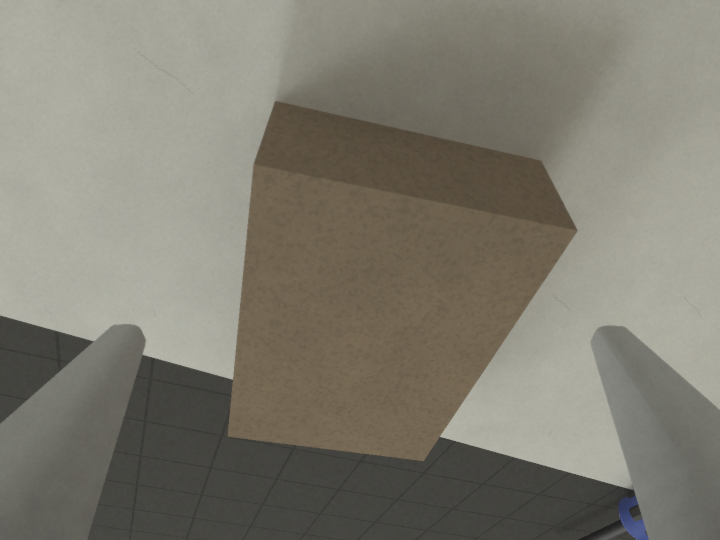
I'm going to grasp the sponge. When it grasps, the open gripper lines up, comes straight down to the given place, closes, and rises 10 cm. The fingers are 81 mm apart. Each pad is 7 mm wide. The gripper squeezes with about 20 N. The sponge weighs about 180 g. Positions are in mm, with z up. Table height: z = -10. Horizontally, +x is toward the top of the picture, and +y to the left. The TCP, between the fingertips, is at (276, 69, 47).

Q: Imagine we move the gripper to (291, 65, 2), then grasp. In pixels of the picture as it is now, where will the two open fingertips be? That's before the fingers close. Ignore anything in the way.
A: (208, 140) and (564, 139)

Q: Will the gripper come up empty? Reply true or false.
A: true
